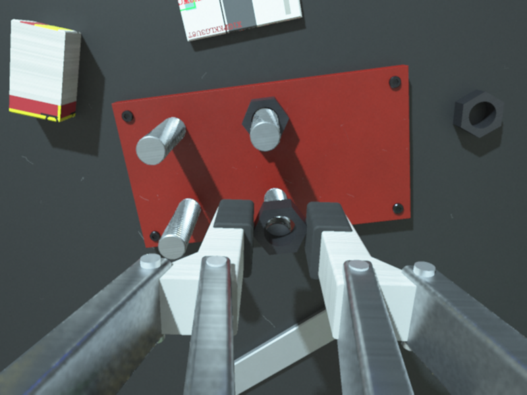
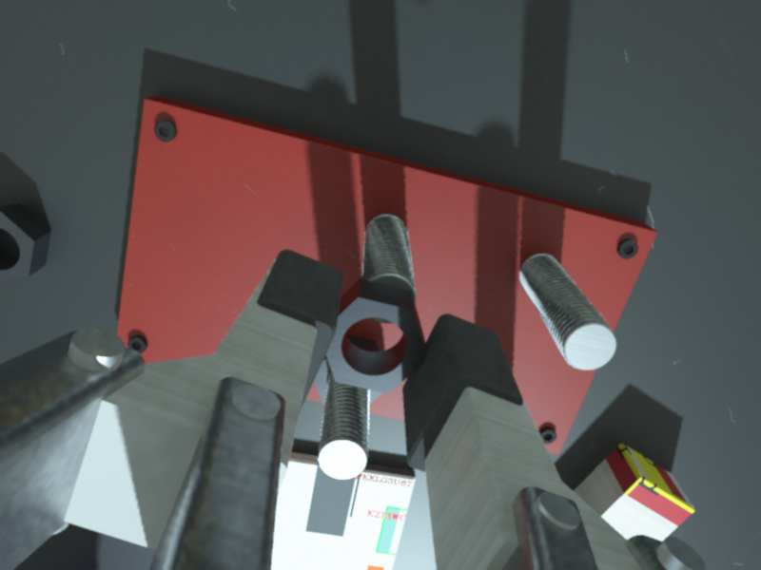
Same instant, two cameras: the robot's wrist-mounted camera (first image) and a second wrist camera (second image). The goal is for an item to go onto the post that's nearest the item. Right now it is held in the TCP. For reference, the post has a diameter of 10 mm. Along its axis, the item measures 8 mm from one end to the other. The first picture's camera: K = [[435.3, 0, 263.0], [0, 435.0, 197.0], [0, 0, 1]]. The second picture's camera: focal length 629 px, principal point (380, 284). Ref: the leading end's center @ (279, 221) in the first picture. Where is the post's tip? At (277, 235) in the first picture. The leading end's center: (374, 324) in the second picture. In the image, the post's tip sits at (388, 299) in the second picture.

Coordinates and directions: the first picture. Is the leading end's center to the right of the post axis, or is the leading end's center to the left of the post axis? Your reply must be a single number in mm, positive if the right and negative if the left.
+1.0

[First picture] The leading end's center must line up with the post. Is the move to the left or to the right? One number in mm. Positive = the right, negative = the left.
-1.0

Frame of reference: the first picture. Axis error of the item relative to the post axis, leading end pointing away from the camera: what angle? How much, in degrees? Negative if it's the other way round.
0

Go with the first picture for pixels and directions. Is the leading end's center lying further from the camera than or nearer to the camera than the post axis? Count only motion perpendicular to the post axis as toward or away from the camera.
Nearer

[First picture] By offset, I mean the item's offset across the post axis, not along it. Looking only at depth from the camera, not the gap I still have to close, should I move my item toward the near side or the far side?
Toward the far side.
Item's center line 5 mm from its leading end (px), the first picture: (279, 227)
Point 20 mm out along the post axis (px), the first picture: (279, 263)
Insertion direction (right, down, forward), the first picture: [0.01, -0.33, 0.94]
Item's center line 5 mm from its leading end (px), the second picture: (374, 337)
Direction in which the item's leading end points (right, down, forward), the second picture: [0.00, -0.37, 0.93]
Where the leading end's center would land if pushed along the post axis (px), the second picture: (374, 324)
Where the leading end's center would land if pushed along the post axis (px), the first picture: (279, 221)
